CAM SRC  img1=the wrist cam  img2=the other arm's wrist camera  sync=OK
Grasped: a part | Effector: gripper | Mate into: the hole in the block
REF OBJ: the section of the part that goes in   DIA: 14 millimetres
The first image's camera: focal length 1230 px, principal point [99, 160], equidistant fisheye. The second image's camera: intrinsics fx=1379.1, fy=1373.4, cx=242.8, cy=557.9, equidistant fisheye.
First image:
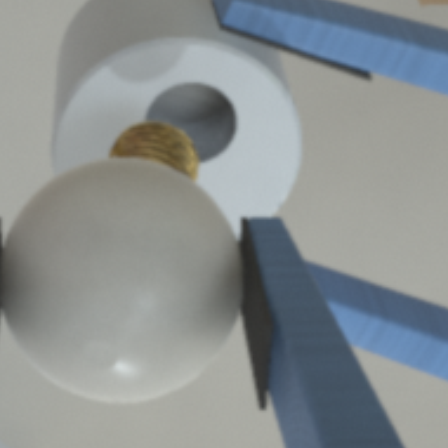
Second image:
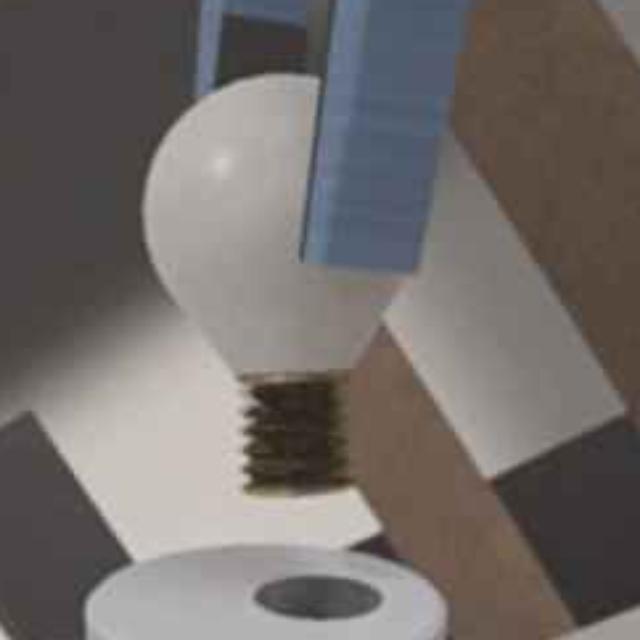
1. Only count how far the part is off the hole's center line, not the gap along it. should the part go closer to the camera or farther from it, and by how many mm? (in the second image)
closer to the camera, 6 mm

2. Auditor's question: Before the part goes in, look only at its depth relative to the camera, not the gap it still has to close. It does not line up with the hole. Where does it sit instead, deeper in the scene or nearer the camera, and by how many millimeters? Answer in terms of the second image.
Deeper in the scene, 6 mm

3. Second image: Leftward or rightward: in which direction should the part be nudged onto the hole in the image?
Rightward

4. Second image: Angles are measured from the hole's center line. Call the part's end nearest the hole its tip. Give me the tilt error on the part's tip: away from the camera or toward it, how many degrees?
Toward the camera, 9°

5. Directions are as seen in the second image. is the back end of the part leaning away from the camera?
yes

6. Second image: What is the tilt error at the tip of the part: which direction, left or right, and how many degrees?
Right, 4°

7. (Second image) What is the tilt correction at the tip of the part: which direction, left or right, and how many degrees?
Left, 4°

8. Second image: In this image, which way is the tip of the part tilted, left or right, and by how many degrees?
Right, 4 degrees
